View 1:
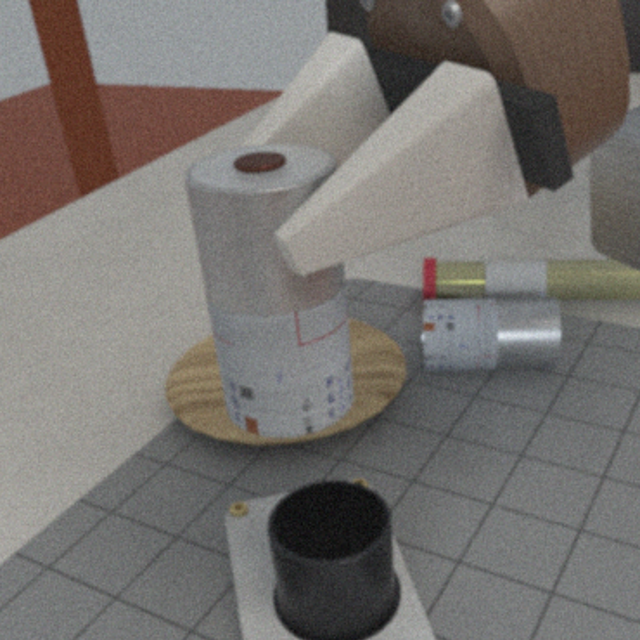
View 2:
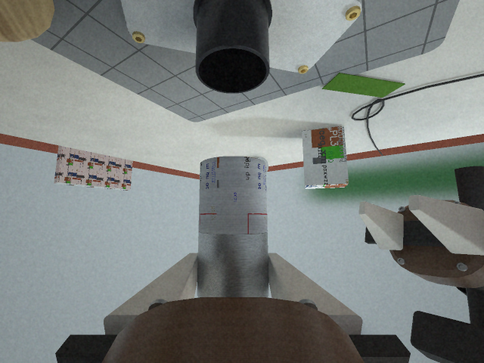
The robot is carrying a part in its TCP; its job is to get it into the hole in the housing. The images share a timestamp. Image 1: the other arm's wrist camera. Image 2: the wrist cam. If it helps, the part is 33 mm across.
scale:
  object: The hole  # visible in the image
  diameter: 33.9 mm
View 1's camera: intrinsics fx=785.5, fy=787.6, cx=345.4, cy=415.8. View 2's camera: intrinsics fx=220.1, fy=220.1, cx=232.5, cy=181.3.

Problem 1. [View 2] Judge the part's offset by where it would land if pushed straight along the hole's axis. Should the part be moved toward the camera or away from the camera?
toward the camera

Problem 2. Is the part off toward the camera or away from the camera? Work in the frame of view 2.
away from the camera

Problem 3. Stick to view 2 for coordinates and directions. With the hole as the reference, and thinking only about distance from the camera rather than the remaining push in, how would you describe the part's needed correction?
Closer to the camera
